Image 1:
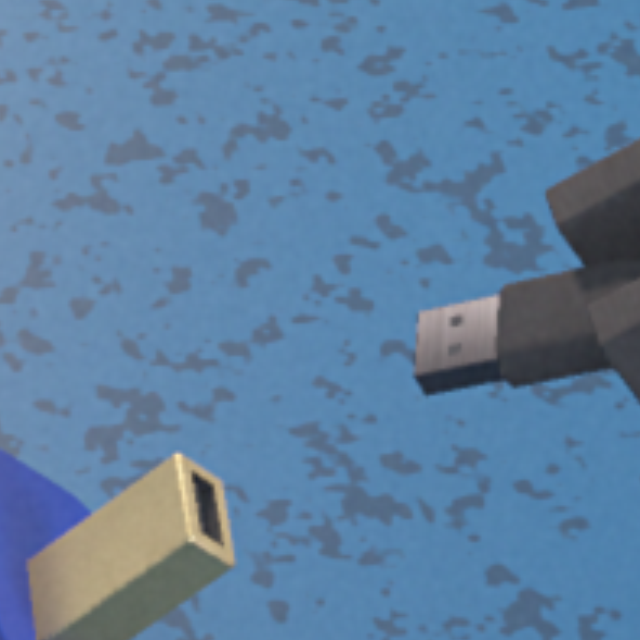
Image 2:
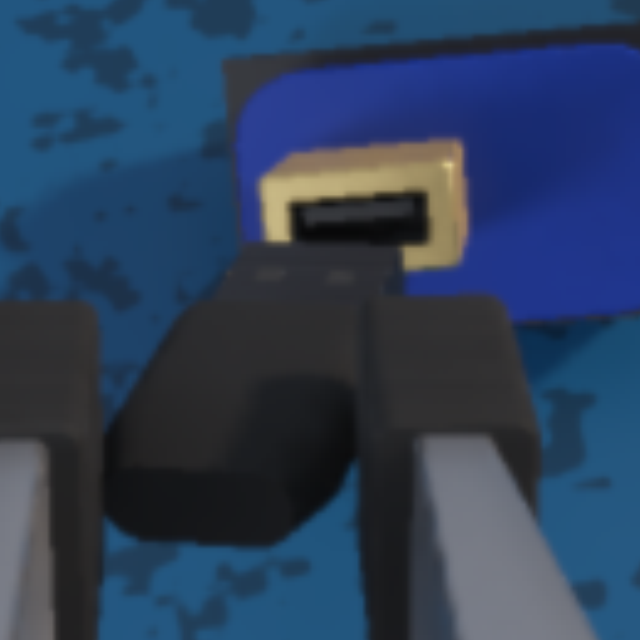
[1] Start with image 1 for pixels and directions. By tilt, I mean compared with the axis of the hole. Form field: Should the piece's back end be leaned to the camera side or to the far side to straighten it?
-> The back end should be leaned 4° to the camera side.

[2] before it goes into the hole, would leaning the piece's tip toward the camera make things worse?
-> yes

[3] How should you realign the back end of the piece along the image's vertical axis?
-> Tilt it up
